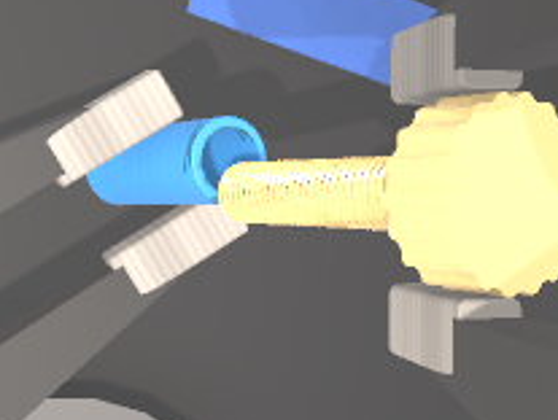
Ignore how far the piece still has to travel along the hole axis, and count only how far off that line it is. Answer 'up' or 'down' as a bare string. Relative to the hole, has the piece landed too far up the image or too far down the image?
down
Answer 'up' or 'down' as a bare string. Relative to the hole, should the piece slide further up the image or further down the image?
up
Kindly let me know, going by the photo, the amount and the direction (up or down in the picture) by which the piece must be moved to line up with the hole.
Up, 6.3 mm
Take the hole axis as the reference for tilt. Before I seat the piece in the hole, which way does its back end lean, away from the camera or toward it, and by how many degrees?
Toward the camera, by 2 degrees.
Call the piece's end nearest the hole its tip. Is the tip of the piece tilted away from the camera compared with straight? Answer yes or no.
yes
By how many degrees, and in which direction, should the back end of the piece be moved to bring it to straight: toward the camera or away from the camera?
2°, away from the camera
